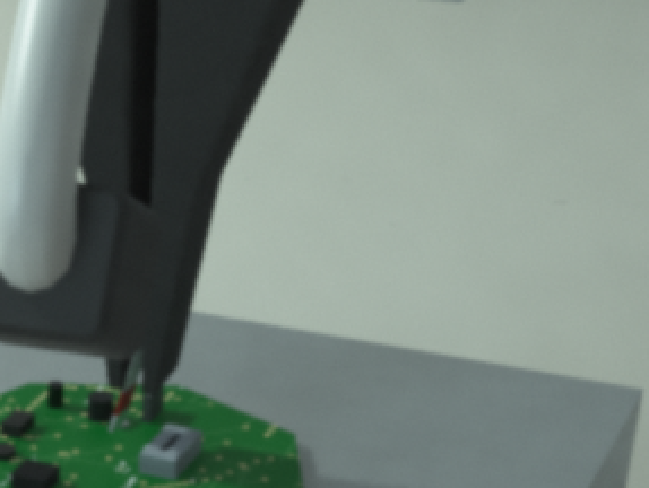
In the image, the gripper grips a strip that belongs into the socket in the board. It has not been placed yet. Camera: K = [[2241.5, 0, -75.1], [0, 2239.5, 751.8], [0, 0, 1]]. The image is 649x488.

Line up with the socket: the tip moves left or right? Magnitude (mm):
Right, 12.5 mm
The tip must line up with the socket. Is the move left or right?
Right
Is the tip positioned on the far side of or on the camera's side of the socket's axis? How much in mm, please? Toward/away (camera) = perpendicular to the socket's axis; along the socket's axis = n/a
Far side, 4.5 mm
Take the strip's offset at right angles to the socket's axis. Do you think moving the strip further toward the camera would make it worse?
No
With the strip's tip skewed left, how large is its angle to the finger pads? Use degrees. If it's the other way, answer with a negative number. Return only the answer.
+13.0
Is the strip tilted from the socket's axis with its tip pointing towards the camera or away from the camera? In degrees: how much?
Towards, 3.3 deg
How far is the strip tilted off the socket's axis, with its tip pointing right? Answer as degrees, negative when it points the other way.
-14.9
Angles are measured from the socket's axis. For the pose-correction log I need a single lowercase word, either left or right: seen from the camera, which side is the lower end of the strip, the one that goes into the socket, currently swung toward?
left
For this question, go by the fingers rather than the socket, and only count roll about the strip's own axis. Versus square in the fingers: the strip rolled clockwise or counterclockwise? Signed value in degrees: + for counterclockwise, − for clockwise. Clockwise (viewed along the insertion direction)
-1.0
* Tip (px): (116, 426)
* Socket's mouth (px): (171, 441)
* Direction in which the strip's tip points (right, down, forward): [-0.25, 0.82, 0.51]
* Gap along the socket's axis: 1.2 mm
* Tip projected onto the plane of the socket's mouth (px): (116, 430)
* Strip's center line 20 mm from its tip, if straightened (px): (119, 344)
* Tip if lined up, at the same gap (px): (171, 436)
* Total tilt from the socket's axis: 15.2 deg
